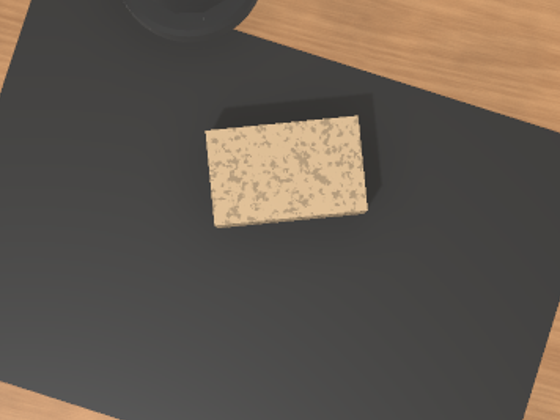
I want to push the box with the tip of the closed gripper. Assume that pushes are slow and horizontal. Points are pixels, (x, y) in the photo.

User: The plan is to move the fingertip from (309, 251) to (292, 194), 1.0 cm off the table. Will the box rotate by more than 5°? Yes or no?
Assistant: No
